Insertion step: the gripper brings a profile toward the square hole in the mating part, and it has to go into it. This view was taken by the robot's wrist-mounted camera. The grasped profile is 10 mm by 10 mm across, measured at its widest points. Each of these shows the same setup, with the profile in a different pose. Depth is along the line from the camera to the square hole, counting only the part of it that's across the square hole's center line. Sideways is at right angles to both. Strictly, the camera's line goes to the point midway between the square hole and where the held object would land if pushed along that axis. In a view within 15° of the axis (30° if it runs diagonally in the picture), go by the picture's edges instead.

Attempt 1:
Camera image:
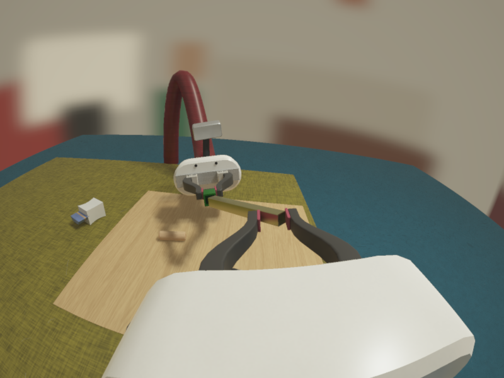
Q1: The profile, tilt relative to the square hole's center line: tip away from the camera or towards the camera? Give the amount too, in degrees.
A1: away, 3°
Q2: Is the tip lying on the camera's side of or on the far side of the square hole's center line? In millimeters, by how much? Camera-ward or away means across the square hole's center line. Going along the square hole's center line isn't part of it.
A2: camera's side, 6.0 mm

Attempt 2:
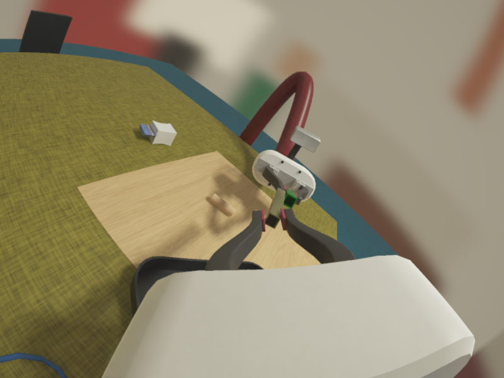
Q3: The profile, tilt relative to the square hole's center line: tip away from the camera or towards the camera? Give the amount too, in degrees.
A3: away, 4°
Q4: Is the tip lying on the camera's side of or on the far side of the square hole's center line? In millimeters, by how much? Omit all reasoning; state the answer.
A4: camera's side, 13.5 mm

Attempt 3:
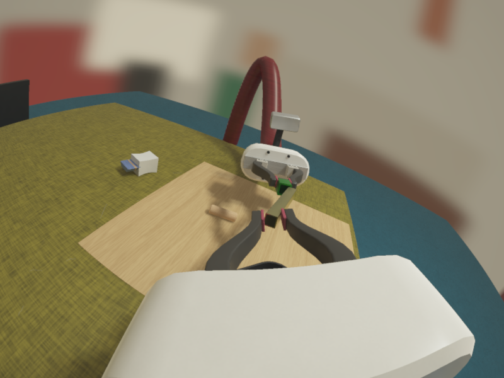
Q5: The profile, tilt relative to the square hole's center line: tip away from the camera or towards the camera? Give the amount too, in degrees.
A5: away, 12°
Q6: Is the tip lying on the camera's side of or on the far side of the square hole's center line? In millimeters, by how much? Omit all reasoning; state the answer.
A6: far side, 5.1 mm

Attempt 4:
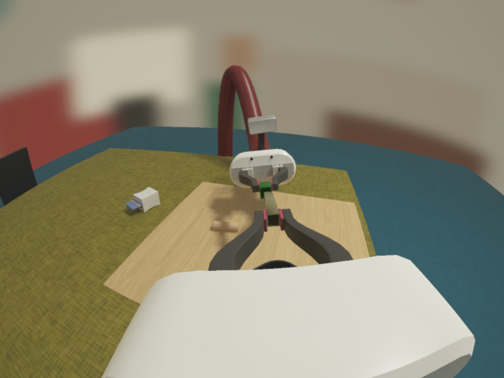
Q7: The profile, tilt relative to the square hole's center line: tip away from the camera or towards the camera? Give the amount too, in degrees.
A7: away, 7°

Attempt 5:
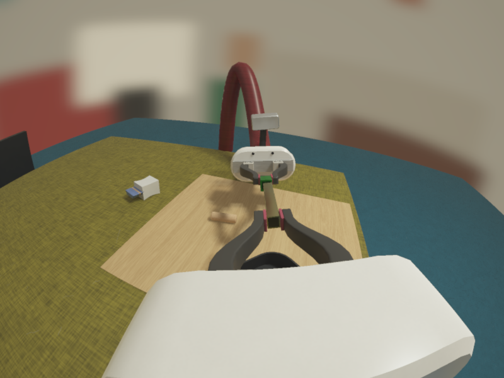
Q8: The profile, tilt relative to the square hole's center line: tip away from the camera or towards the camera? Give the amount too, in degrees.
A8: 0°
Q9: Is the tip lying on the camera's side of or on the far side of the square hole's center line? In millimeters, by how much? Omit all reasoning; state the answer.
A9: camera's side, 5.5 mm

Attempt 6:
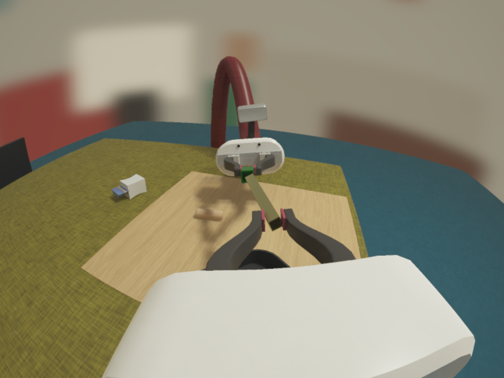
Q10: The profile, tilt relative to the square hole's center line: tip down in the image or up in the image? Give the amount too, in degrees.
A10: up, 7°
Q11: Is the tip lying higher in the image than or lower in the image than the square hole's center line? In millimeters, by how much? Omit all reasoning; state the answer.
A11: lower, 0.7 mm

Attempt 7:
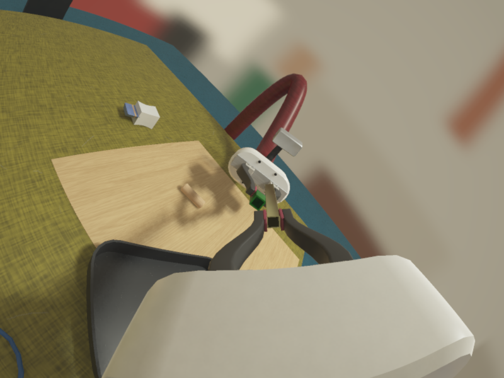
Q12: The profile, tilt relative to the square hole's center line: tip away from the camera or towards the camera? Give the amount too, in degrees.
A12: 0°
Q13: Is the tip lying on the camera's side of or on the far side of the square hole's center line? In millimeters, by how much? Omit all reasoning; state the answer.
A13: camera's side, 17.5 mm

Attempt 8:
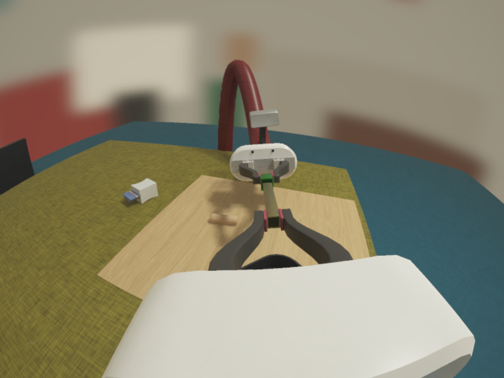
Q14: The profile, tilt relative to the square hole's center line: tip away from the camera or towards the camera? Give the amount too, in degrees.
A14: 0°
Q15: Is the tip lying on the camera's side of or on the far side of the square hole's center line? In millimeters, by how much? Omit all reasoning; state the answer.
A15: 0.0 mm
